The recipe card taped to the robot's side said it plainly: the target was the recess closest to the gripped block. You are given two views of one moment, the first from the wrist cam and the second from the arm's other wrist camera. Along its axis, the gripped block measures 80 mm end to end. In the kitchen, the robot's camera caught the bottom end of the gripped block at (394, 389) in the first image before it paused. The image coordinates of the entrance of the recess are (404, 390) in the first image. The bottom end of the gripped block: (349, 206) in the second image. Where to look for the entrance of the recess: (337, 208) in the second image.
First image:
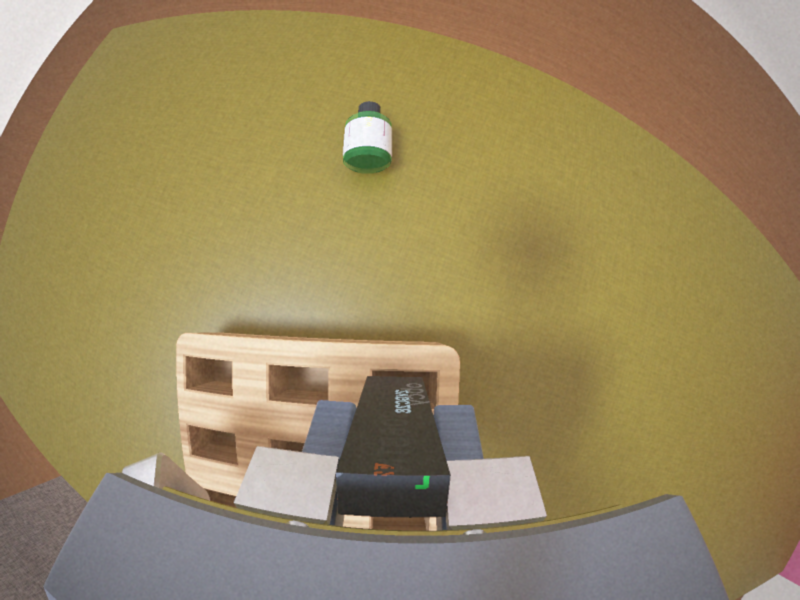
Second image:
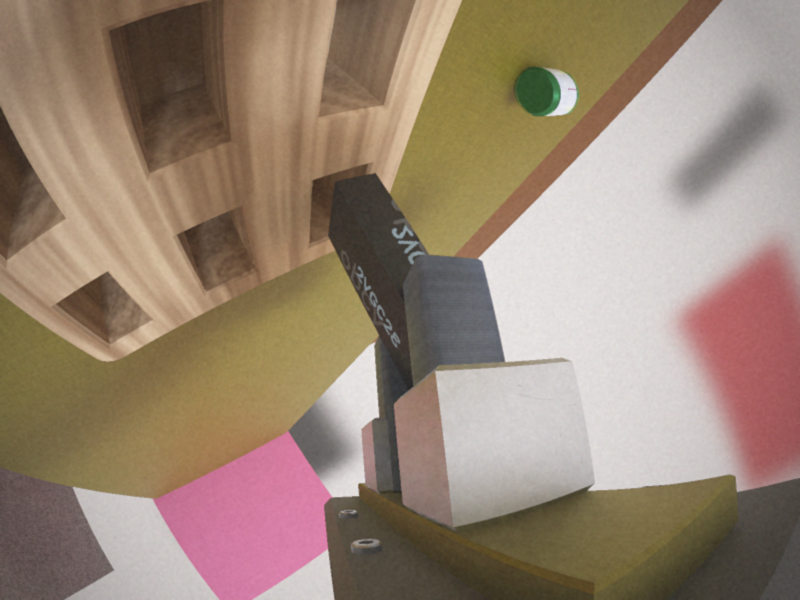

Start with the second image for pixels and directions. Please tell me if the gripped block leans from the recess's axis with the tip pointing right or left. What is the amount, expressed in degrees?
6° right
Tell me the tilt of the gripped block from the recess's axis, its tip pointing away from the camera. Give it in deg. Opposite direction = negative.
3
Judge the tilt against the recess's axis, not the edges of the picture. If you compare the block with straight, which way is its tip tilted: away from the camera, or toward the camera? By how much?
Away from the camera, 3 degrees
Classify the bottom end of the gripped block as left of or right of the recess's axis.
Right
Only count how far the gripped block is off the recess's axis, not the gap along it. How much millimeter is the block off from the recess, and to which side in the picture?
3 mm to the right
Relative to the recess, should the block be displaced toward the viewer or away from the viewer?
Away from the viewer
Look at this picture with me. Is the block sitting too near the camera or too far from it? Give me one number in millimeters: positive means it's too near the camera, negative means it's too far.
+3 mm
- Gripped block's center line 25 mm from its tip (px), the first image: (394, 409)
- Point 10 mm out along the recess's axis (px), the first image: (405, 395)
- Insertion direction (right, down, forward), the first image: [-0.02, 0.08, 1.00]
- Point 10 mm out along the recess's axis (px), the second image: (353, 230)
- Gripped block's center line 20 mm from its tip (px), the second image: (379, 258)
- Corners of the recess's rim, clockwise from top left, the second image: (314, 181), (370, 165), (354, 227), (310, 246)
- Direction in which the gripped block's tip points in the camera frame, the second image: [-0.47, -0.84, 0.28]
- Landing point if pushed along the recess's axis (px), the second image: (342, 196)
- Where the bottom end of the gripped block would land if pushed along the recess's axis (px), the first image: (394, 387)
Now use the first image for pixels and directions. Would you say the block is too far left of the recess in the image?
Yes
